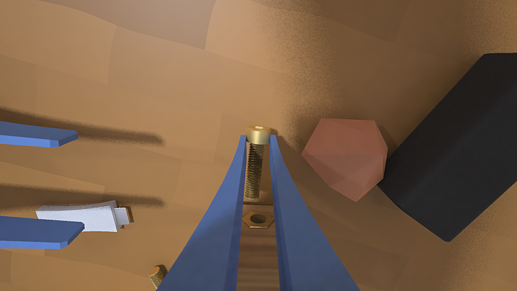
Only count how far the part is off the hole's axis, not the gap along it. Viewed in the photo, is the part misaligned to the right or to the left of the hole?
Left
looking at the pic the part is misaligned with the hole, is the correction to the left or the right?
to the right
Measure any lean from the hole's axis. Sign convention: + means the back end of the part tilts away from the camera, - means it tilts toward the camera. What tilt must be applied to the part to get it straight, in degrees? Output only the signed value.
-4
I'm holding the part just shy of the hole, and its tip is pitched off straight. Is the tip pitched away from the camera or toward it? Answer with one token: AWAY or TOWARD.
TOWARD
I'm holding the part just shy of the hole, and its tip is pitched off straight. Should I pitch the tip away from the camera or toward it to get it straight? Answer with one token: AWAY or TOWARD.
AWAY
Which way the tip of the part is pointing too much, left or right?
It points too much to the left.
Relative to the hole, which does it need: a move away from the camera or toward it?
toward
